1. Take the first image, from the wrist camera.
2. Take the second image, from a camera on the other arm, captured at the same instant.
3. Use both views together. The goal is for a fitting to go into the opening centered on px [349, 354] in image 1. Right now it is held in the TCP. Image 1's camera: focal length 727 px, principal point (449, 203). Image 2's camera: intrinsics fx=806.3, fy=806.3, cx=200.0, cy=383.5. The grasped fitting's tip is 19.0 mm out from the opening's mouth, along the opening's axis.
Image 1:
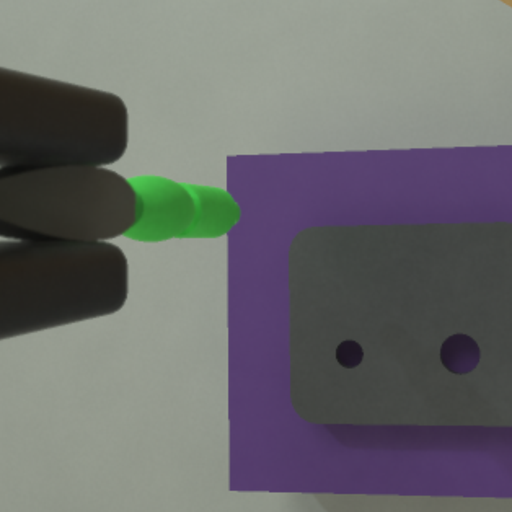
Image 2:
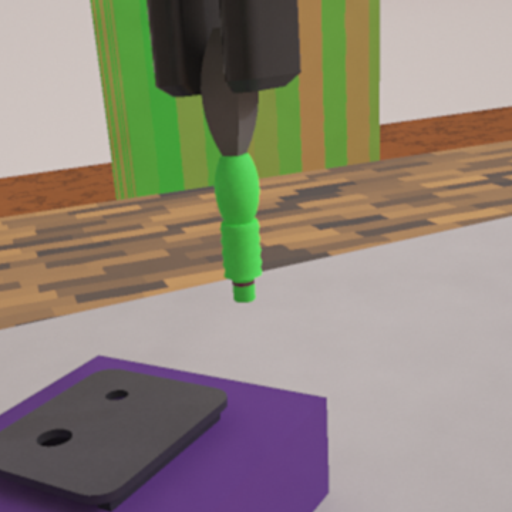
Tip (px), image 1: (227, 213)
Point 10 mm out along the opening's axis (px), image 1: (332, 364)
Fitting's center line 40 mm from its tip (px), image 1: (47, 202)
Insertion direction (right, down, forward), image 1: [0.13, 0.04, 0.99]
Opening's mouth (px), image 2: (117, 395)
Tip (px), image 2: (244, 299)
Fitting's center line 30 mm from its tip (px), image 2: (233, 139)
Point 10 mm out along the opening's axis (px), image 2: (110, 350)
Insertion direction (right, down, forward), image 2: [0.09, 0.90, 0.43]
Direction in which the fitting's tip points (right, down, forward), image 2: [0.09, 0.90, 0.43]
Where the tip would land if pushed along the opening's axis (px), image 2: (250, 388)
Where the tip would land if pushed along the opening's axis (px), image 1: (274, 216)
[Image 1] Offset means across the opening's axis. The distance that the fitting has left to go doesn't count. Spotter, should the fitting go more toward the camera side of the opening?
Yes
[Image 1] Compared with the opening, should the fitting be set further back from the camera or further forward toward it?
Further forward
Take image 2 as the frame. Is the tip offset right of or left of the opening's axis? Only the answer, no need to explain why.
Right
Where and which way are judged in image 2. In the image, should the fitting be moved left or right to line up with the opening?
Left
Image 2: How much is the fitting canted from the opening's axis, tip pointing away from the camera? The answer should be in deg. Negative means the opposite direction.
0
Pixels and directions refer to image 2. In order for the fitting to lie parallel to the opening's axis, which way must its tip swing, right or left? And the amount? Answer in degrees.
0°
